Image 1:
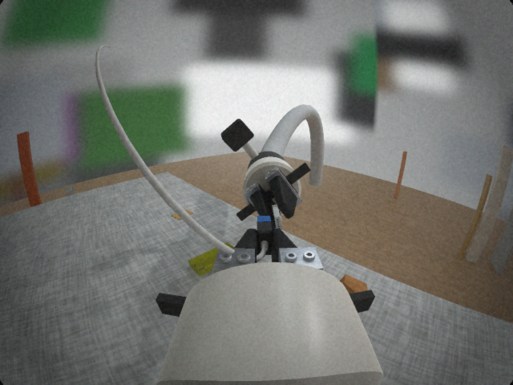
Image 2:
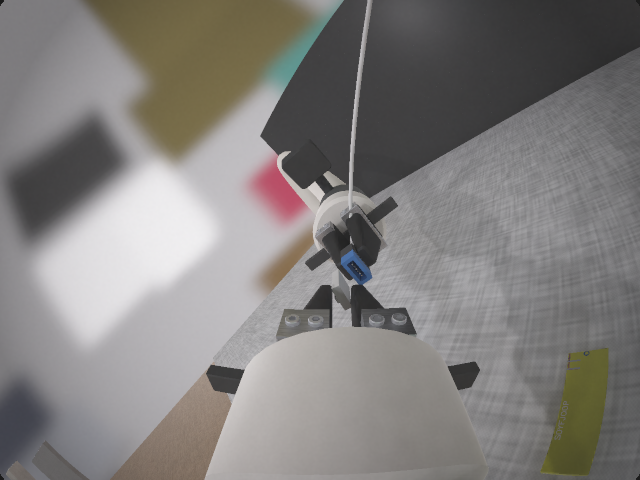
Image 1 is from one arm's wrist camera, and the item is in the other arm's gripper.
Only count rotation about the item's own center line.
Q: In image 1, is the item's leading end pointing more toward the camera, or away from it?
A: toward
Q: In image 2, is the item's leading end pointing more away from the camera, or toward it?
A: away
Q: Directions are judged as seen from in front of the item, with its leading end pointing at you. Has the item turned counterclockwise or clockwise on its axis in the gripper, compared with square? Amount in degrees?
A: clockwise, 28°
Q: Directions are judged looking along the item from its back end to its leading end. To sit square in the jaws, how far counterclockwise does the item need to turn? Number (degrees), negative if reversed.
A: -28
